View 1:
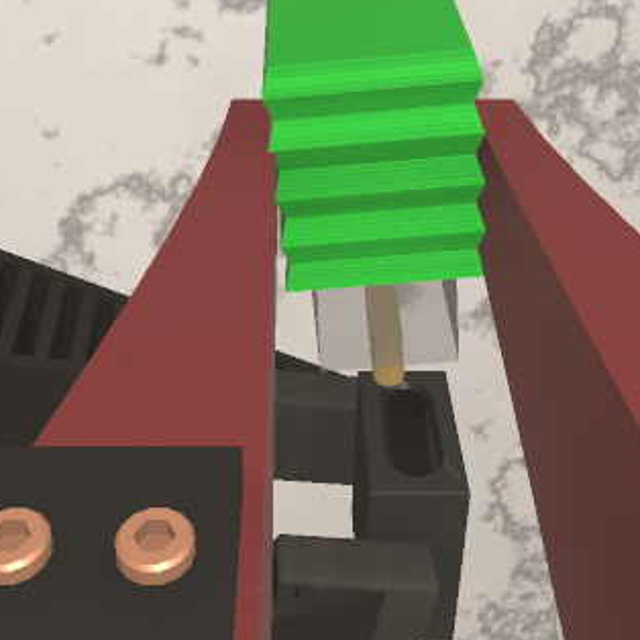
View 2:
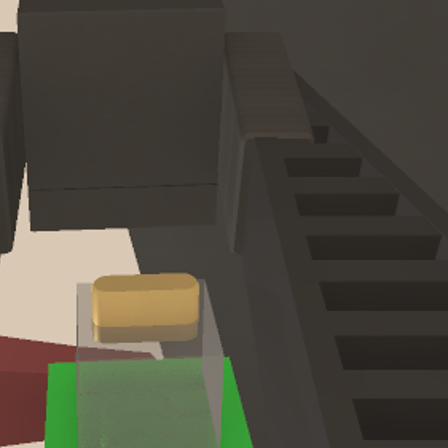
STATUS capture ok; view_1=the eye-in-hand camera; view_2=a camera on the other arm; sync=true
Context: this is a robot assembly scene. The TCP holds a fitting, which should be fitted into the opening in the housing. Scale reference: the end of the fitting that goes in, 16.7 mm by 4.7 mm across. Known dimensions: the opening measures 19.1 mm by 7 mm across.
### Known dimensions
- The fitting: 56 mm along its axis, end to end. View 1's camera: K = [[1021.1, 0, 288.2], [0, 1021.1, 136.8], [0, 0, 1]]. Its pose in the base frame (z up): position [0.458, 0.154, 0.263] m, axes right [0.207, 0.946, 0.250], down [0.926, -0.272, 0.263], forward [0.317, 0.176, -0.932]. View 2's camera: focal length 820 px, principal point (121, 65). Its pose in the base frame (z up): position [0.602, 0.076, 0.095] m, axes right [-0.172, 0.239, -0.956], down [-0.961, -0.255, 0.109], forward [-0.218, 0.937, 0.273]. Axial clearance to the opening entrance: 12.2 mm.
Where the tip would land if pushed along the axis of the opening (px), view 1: (381, 410)
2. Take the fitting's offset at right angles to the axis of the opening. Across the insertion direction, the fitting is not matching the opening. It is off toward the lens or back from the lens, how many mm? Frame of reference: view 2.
Toward the lens, 3.9 mm.
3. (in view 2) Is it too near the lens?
Yes
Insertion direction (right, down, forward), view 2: [-0.01, -0.91, -0.42]
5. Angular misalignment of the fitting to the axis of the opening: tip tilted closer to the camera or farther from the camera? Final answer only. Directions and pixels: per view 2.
Farther
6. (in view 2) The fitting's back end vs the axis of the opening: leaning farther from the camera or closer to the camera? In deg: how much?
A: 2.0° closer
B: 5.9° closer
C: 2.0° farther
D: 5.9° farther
B
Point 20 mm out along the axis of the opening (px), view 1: (418, 324)
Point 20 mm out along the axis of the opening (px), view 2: (121, 304)
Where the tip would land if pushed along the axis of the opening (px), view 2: (145, 216)
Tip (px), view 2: (145, 282)
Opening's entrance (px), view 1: (410, 426)
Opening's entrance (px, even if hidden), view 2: (121, 201)
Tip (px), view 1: (385, 350)
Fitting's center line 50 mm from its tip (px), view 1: (364, 52)
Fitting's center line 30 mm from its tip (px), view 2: (144, 438)
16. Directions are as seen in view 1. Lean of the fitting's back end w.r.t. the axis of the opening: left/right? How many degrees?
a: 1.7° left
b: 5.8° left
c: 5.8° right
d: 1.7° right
b
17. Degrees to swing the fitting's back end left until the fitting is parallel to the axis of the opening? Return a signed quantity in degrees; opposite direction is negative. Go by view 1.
-5.8
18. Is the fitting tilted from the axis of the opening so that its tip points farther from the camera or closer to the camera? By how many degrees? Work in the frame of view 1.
Farther, 1.2°
